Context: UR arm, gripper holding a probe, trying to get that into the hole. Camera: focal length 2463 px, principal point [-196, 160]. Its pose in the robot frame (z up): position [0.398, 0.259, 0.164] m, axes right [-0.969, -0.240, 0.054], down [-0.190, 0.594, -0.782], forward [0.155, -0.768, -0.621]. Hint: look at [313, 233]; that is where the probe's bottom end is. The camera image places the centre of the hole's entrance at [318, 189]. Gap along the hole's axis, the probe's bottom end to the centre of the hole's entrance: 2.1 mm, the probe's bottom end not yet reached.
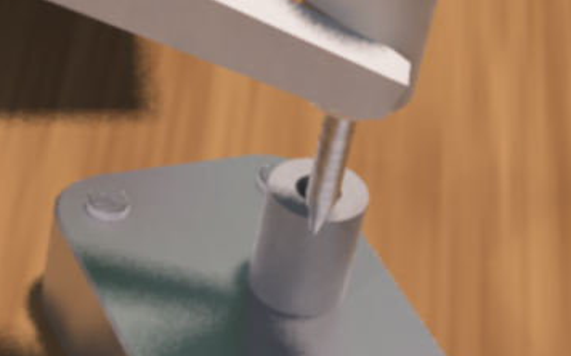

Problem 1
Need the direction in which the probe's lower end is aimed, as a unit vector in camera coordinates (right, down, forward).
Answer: [-0.05, 0.78, 0.62]

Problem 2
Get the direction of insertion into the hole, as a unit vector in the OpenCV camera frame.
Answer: [-0.05, 0.78, 0.62]

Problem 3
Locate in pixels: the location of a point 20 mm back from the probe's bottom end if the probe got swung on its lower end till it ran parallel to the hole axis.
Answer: [356, 50]

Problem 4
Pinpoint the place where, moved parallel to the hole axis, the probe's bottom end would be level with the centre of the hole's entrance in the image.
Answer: [309, 250]

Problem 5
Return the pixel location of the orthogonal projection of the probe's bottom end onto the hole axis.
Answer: [322, 171]

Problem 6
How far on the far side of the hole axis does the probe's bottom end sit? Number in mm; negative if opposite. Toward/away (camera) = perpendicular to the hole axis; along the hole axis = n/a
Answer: -9.1

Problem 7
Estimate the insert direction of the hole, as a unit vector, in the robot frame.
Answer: [0.00, 0.00, -1.00]

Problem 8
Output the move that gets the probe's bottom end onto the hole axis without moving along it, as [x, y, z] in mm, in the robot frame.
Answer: [-0.1, -9.1, 0.0]
